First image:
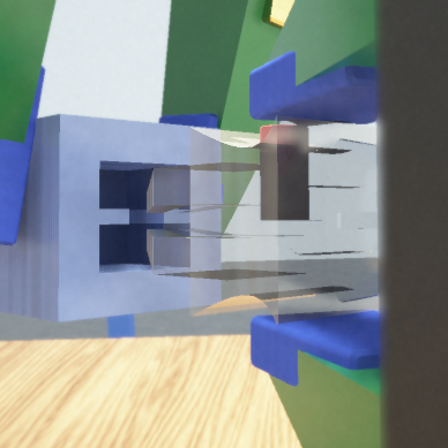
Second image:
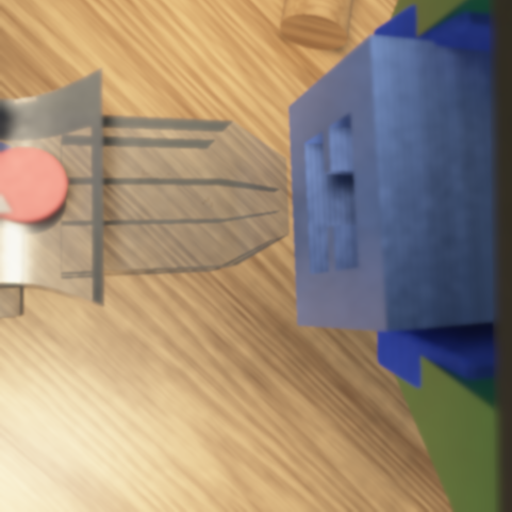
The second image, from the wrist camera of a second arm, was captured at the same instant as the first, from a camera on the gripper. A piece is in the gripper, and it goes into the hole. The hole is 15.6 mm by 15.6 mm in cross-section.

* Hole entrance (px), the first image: (147, 216)
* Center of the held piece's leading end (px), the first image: (170, 220)
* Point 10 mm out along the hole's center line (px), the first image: (189, 216)
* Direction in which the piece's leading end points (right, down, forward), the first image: [-0.72, 0.04, 0.70]
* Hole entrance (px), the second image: (328, 199)
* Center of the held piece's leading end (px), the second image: (277, 201)
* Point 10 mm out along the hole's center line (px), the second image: (236, 199)
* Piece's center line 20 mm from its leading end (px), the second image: (68, 202)
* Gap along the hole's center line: 5.5 mm
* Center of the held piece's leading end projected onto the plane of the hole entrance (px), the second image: (327, 200)
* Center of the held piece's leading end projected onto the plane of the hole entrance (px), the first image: (147, 220)
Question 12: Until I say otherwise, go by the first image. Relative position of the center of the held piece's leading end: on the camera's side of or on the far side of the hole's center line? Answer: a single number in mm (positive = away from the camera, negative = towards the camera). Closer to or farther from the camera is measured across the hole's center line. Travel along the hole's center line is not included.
0.1
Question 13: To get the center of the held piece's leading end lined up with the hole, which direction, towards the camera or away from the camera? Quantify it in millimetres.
Towards, 0.1 mm
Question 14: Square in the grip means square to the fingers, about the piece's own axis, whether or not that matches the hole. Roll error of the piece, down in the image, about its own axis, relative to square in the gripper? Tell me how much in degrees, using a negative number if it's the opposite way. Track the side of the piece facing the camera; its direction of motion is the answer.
0
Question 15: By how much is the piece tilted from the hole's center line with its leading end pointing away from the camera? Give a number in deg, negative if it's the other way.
0
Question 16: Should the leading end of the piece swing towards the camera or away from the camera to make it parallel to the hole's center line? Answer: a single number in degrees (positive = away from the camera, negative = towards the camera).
0
